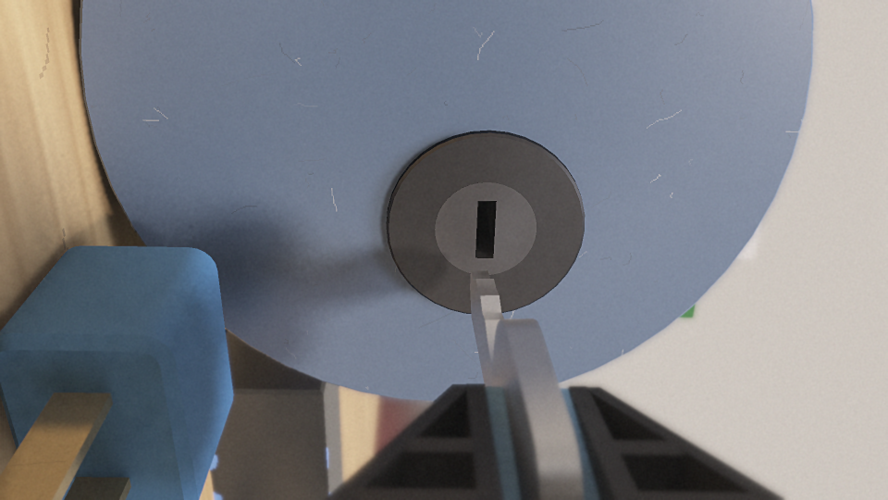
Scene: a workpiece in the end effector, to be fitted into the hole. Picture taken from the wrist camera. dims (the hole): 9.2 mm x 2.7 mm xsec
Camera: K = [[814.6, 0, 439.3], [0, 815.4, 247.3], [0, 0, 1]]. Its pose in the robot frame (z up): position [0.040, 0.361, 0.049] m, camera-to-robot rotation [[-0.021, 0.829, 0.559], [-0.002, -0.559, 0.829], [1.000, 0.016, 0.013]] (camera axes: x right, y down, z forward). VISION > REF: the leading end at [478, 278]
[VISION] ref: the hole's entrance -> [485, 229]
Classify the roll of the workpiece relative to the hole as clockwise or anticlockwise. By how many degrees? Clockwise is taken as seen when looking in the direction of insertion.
0°
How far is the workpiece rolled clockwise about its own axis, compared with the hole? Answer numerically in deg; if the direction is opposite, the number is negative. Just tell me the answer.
0
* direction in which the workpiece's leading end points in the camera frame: [-0.07, -0.48, 0.87]
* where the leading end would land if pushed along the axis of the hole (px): [476, 257]
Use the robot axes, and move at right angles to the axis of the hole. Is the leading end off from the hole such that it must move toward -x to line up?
yes
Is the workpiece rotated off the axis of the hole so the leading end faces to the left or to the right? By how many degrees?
left, 3°
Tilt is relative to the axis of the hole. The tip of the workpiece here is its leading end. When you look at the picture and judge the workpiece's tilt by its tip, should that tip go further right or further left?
The tip should go further right.
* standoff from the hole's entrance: 6.9 mm
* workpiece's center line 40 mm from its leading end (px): [525, 487]
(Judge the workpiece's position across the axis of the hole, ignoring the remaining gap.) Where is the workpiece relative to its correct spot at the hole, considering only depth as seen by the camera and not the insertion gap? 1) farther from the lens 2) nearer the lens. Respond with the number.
1
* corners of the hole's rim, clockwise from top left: [477, 200], [496, 200], [493, 258], [475, 257]
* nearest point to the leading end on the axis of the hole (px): [488, 250]
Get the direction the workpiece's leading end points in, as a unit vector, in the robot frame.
[0.09, 0.99, -0.07]
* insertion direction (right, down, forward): [-0.01, -0.43, 0.90]
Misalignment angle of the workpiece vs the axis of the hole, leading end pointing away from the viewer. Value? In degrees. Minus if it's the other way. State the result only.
-4
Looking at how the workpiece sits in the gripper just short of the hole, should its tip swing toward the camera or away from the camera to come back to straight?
Its tip should swing 4° away from the camera.
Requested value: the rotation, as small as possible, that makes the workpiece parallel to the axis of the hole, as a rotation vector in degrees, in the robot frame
[4, -1, -3]
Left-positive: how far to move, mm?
-1.8 mm
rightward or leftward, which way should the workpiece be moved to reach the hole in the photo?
rightward
